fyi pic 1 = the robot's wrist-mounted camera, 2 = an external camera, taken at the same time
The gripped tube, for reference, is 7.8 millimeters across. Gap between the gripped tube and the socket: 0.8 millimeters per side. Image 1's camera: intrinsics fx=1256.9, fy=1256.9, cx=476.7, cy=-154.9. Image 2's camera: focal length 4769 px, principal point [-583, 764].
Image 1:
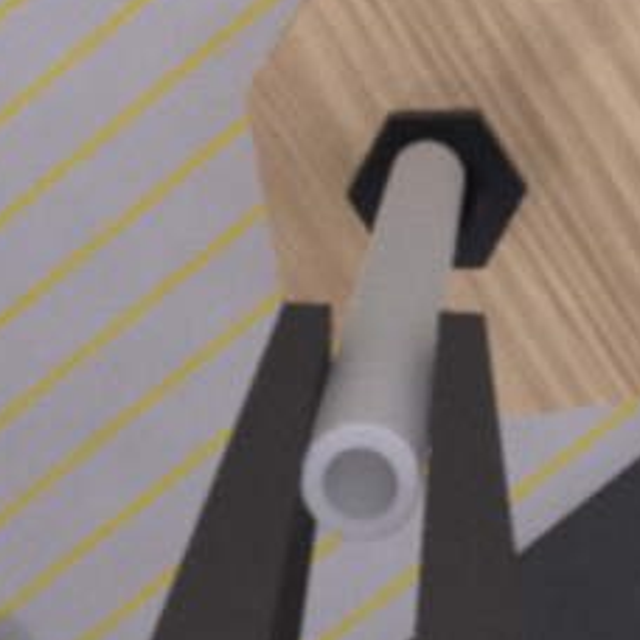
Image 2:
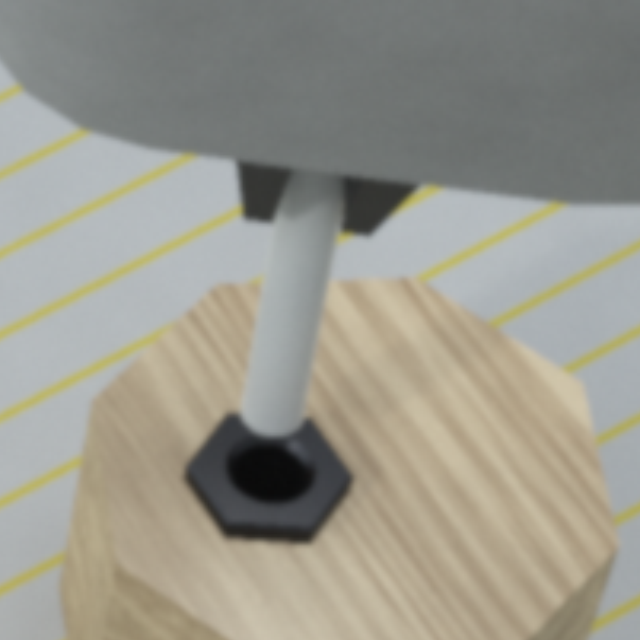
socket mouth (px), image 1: [436, 195]
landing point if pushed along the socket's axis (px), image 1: [429, 158]

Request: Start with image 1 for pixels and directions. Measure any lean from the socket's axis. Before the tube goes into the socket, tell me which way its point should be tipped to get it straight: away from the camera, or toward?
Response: Toward

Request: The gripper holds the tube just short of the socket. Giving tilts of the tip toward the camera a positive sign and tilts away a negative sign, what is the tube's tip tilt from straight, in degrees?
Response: -1.7°
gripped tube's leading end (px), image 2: [272, 412]
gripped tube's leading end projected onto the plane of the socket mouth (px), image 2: [265, 441]
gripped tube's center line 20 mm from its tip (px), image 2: [292, 303]

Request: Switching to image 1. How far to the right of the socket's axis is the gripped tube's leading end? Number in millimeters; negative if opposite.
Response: -1.2

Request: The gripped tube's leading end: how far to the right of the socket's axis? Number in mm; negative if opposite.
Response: -1.2
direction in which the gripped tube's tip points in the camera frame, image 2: [0.03, 0.60, 0.80]
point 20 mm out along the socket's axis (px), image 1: [427, 274]

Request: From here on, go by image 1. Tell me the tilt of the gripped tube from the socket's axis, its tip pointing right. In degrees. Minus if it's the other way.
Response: 1.6
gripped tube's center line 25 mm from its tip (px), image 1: [406, 273]
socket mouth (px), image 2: [270, 469]
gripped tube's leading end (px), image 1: [427, 176]

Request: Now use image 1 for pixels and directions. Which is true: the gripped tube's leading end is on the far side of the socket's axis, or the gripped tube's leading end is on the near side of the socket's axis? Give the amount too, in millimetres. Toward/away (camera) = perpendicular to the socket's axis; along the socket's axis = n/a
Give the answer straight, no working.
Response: 4.2 mm to the near side

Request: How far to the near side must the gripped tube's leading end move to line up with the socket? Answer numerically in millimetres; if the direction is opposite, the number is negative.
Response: -4.2

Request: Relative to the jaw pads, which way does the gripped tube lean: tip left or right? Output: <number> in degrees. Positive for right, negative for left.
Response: 1.5
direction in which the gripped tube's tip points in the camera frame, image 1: [0.04, -0.08, 1.00]
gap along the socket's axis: 5.6 mm
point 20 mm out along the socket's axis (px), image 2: [294, 366]
